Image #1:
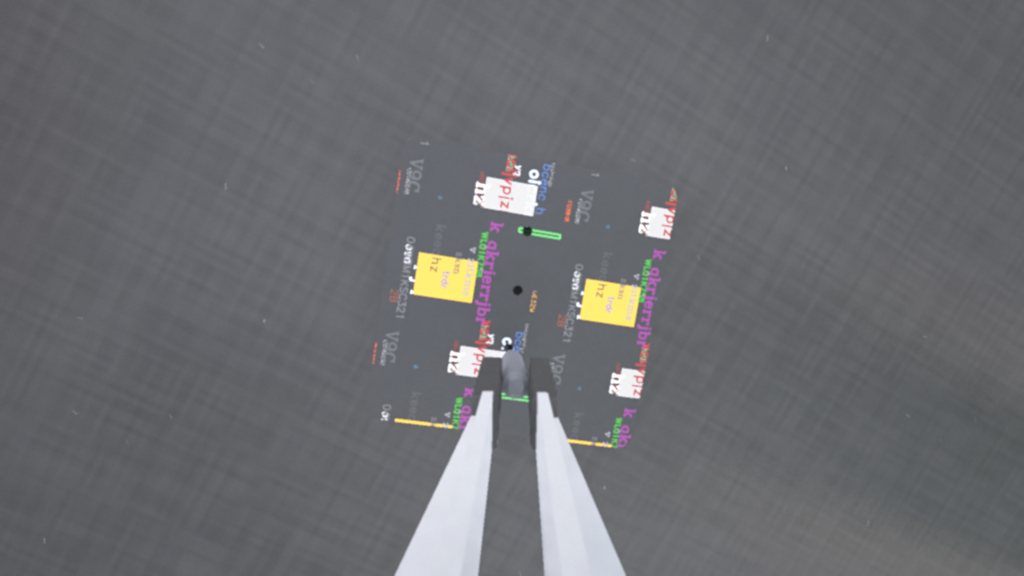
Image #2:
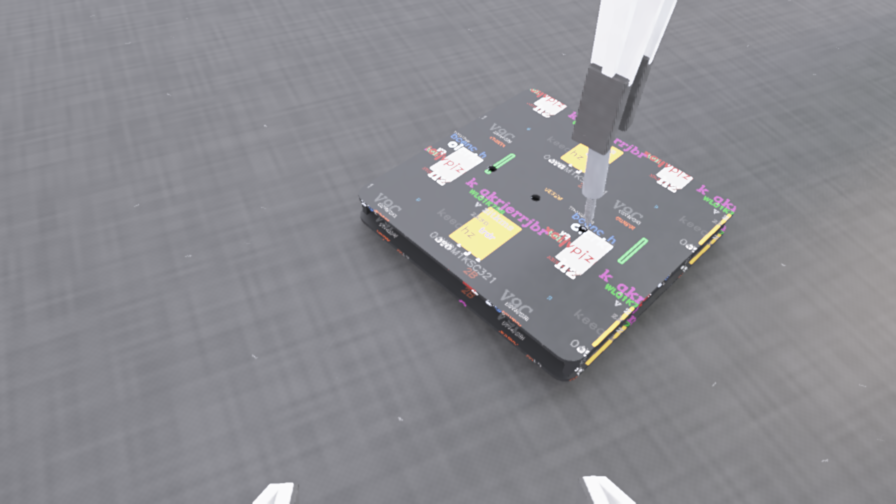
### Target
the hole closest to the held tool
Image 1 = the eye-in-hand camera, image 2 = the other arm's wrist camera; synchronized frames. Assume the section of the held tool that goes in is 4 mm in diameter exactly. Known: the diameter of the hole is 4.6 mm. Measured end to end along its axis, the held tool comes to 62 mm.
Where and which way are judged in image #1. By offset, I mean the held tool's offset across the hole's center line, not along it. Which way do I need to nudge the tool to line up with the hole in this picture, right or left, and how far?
Left, 1 mm

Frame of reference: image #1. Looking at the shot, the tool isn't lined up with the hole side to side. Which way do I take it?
Left

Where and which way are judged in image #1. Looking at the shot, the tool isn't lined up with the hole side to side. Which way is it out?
Right

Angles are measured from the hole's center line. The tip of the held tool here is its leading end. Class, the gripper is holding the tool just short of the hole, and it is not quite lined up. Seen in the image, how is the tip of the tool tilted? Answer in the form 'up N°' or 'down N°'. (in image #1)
down 4°

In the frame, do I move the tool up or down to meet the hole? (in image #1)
up

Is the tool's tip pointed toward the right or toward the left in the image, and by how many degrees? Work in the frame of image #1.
Toward the right, 3°

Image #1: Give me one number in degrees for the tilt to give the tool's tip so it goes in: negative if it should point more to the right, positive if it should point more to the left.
+3°
